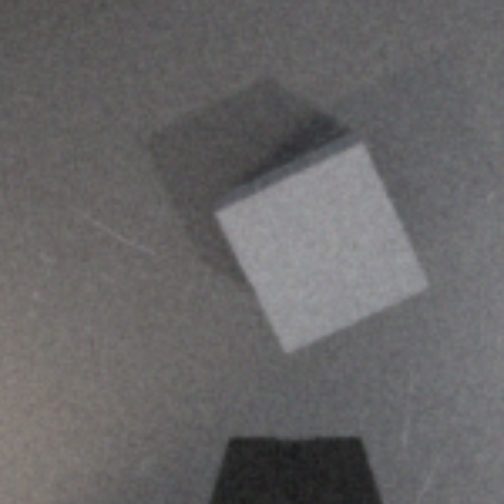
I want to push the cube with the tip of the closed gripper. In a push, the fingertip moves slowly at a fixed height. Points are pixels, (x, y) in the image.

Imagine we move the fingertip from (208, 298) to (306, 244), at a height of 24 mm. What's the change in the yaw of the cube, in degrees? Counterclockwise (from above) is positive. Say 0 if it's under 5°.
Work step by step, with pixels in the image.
In the image, it goes mostly right.
The center of mass is at (321, 236).
The push's line passes through the center of mass.
Pushing right, through the center of mass, slides it with almost no turn.
Answer: 0
